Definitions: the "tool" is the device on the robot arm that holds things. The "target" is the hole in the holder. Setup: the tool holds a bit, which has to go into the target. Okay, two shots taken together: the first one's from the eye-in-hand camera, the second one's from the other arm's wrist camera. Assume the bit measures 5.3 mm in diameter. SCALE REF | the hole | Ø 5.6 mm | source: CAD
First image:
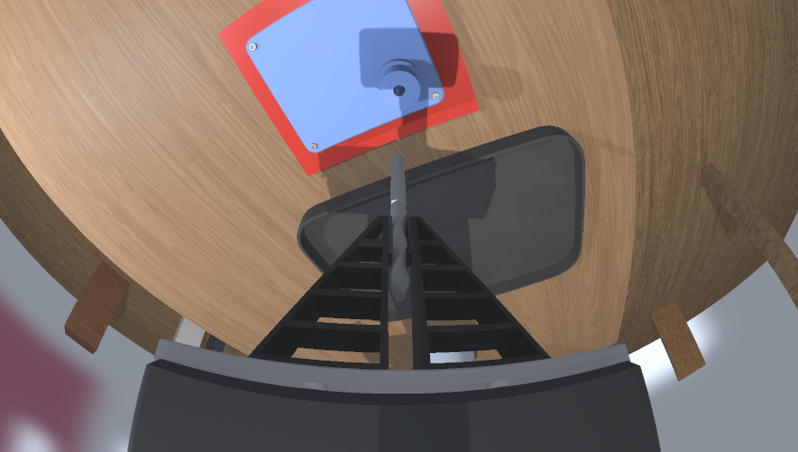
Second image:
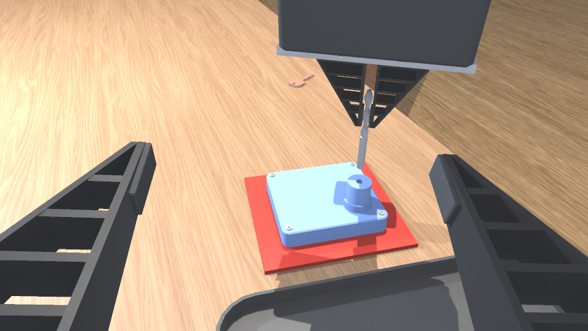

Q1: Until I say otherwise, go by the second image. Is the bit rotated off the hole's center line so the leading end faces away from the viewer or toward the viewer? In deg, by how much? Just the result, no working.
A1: 5° away
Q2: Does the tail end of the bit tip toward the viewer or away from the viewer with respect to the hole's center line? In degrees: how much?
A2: 5° toward
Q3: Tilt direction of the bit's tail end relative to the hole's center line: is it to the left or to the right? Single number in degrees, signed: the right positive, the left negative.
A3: 0
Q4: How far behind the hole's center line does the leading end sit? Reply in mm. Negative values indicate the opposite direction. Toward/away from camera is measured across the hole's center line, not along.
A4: -21
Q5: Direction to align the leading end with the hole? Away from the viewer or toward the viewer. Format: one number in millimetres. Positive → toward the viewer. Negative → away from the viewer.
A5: -21
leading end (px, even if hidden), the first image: (397, 158)
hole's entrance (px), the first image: (399, 90)
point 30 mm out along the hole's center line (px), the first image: (401, 111)
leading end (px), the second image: (360, 167)
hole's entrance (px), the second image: (359, 181)
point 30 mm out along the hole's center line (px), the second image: (363, 150)
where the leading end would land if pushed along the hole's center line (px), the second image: (356, 197)
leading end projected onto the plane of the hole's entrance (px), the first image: (396, 131)
